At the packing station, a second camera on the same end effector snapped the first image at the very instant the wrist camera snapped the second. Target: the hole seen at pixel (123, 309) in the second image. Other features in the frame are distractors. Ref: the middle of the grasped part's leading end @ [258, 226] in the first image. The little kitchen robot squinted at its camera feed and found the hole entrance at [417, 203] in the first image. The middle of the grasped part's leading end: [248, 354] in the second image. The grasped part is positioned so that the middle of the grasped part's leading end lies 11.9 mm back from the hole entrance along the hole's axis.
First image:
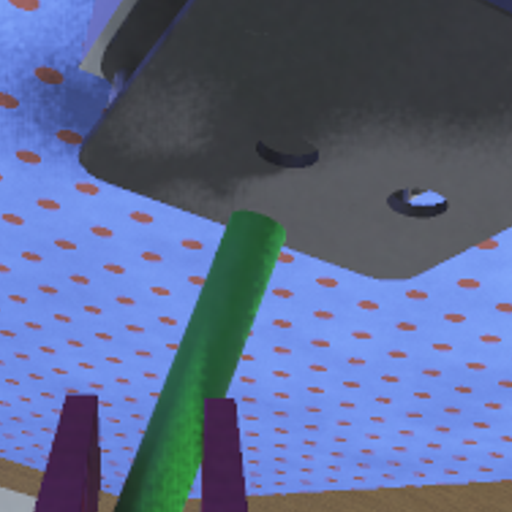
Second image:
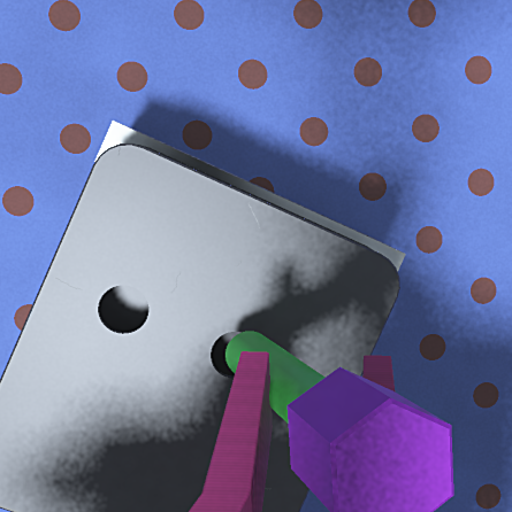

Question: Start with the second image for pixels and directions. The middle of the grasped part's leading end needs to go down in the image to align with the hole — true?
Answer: No
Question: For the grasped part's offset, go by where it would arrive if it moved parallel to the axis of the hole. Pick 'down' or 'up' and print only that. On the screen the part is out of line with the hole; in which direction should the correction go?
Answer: up
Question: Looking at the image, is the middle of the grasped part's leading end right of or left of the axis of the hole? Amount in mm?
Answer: Right, 24.0 mm
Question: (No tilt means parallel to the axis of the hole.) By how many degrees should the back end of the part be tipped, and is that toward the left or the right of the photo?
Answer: 10°, toward the left.
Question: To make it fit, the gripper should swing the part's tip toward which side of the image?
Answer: Right
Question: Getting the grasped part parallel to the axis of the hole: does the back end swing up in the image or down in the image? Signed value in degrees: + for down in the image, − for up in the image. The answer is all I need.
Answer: 1
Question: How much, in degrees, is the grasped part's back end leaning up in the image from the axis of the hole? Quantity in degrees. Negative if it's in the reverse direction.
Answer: 1
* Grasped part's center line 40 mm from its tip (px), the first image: [163, 470]
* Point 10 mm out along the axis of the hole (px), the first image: [410, 259]
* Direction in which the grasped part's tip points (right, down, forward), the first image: [0.33, -0.89, 0.31]
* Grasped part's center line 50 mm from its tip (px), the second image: [320, 411]
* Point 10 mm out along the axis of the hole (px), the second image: [118, 317]
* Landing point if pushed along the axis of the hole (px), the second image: [247, 342]
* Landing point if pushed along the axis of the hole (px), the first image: [270, 157]
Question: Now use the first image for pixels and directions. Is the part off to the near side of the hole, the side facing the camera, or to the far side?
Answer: near
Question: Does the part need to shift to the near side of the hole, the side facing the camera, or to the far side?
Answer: far
